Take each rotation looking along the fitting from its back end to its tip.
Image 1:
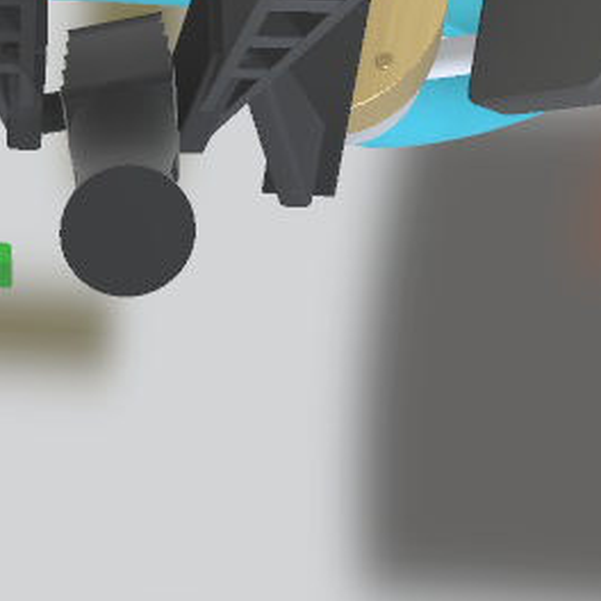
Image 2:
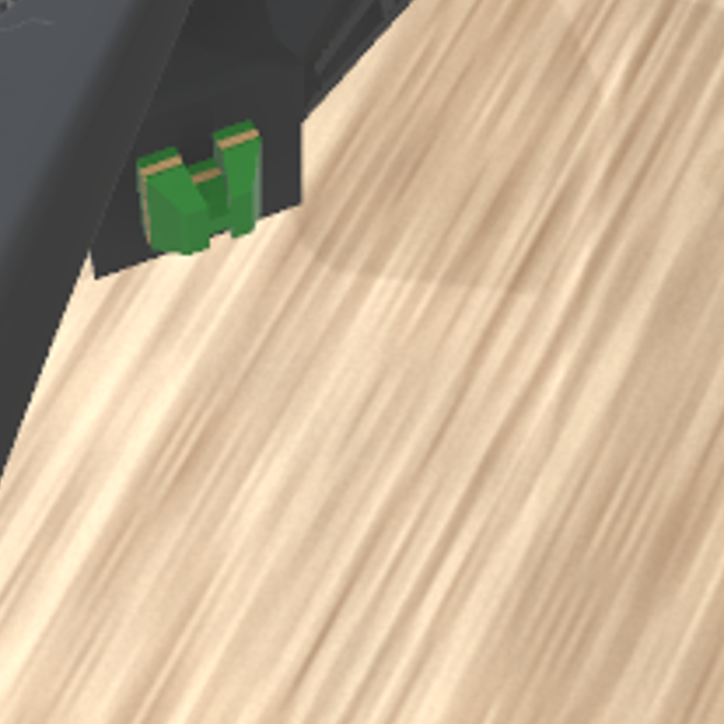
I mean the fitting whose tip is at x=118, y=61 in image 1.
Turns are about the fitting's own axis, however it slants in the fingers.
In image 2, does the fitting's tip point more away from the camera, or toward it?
Toward
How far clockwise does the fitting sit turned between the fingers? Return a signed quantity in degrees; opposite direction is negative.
-13
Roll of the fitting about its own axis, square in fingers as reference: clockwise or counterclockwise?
Counterclockwise
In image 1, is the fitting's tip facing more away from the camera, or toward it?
Away
